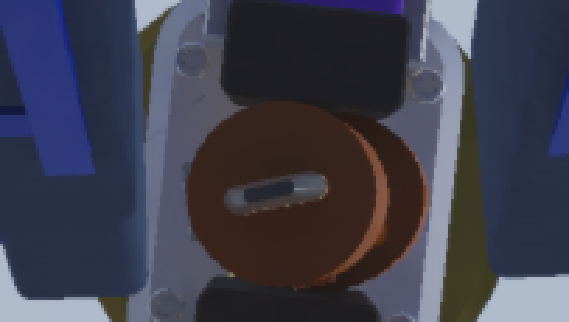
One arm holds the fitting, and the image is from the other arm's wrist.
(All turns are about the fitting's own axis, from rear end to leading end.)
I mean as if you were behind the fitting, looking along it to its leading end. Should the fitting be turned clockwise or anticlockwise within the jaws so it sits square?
Anticlockwise
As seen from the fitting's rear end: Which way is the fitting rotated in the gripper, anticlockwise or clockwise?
Clockwise
